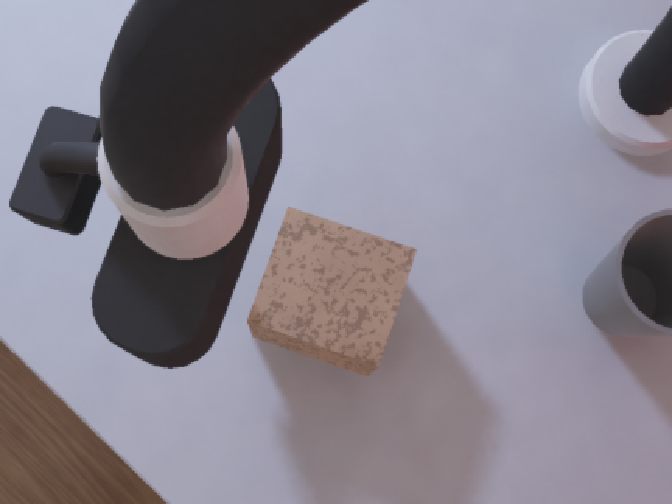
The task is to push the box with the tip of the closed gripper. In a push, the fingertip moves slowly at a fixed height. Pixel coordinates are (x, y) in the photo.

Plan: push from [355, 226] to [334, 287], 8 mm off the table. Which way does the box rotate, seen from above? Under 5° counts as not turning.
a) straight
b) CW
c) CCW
a
